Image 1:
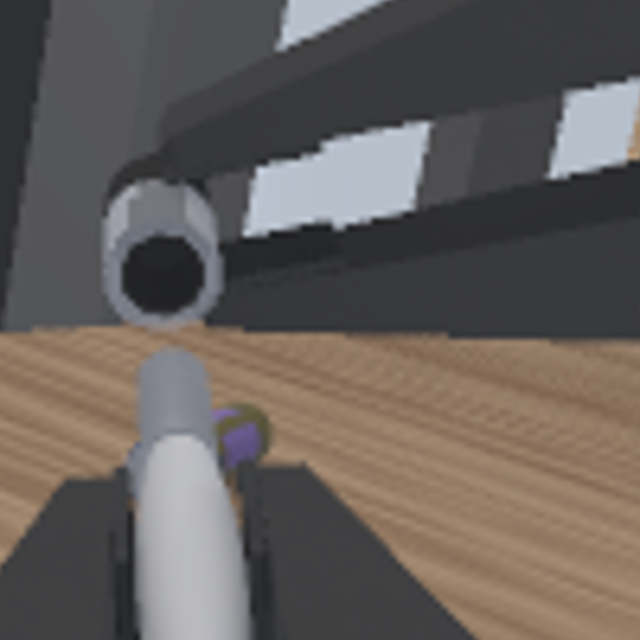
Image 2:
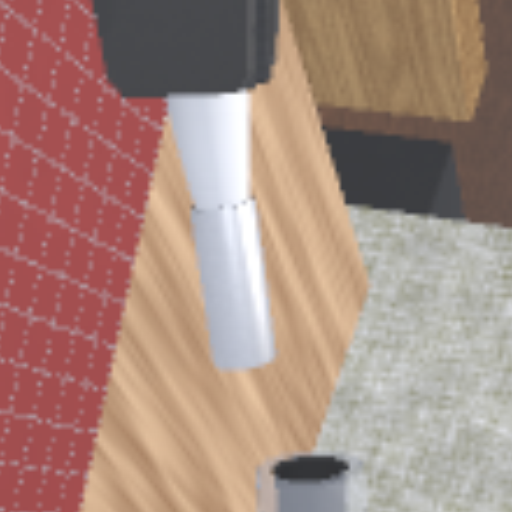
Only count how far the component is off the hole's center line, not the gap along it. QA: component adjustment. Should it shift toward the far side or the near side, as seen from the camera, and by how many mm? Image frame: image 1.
Near side, 6 mm

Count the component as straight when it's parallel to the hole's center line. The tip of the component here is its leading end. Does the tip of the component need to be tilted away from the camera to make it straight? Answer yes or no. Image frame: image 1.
yes

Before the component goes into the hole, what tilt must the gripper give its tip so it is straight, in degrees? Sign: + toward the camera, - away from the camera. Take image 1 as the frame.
-4°
